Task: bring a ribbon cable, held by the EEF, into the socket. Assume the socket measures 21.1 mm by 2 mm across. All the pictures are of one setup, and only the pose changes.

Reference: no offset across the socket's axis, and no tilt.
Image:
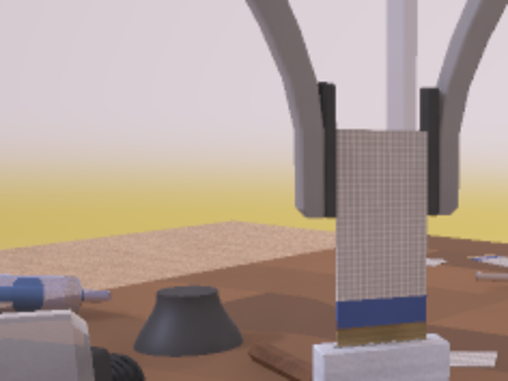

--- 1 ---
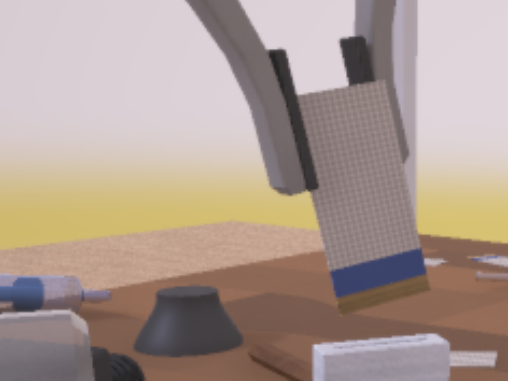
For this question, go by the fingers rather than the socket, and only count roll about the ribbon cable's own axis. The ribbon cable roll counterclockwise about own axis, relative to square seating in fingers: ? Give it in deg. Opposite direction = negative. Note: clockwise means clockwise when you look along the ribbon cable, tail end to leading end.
-18
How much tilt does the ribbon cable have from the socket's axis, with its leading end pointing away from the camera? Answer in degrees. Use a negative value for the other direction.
+4
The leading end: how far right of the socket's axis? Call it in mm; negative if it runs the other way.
+0.8
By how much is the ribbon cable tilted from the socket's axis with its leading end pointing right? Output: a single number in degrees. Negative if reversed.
+12
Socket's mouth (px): [382, 342]

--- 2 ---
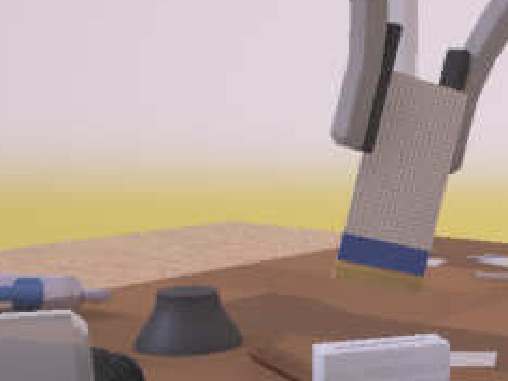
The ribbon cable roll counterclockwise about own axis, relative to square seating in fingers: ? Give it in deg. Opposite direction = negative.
-15
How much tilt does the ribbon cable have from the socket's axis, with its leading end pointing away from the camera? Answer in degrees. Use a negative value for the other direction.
-4
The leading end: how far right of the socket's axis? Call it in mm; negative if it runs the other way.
-1.1
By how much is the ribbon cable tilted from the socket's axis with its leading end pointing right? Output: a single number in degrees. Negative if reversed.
-13
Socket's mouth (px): [382, 342]

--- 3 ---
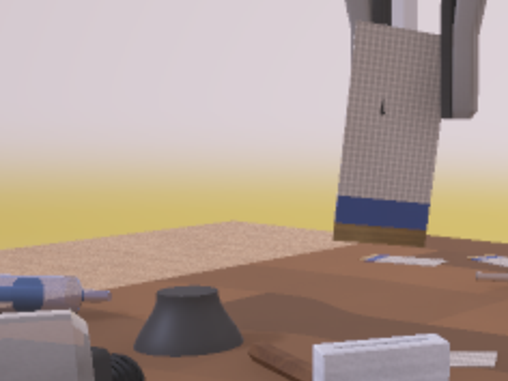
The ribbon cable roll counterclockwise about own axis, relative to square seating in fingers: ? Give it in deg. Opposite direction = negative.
+24
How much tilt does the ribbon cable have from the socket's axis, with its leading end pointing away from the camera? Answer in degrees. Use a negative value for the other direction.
+4
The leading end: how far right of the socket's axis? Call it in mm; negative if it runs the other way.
-0.6
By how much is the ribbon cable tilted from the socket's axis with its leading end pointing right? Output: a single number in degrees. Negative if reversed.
-7
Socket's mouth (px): [382, 342]

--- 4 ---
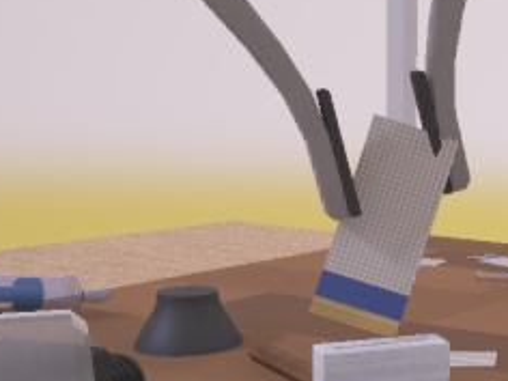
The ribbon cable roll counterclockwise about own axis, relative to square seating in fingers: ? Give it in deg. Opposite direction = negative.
-21
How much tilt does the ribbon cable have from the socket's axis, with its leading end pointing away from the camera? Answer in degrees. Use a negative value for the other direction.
-6
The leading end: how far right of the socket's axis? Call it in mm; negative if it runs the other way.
-6.5
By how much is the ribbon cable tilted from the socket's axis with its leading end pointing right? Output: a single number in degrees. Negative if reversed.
-18
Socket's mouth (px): [382, 342]

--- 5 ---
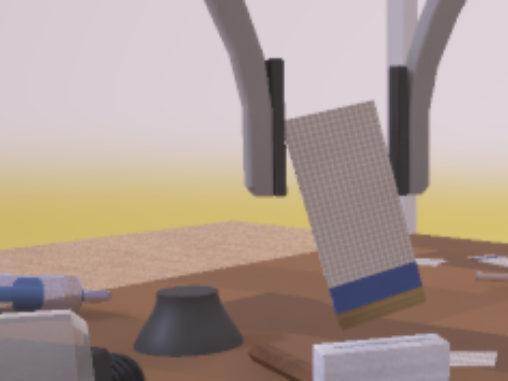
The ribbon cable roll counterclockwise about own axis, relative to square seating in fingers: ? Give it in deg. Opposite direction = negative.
0
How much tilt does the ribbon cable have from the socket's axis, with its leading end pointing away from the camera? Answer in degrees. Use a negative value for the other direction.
+4
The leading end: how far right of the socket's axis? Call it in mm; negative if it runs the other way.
+0.4
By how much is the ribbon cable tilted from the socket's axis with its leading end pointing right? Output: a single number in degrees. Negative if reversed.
+14
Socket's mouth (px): [382, 342]

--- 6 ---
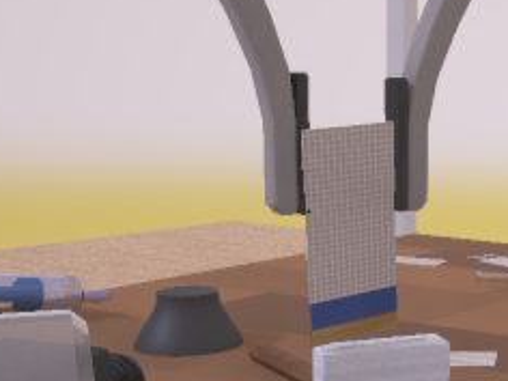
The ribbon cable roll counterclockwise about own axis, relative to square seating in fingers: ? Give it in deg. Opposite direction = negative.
+7
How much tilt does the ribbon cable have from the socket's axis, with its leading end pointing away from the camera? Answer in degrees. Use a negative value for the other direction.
+11
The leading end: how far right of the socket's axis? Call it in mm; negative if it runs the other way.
-5.7
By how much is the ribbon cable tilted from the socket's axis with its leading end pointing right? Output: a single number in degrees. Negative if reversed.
+1
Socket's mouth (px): [382, 342]

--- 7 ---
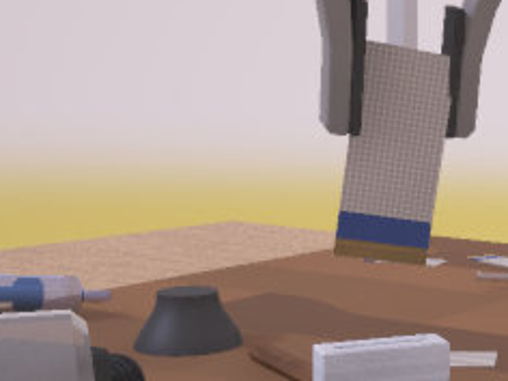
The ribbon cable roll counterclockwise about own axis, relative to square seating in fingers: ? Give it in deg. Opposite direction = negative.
-14
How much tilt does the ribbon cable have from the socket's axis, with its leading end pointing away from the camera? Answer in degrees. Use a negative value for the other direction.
+3
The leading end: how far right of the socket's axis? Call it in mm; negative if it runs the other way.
-0.5
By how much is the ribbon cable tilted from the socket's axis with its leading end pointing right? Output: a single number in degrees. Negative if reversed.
-8
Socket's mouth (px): [382, 342]
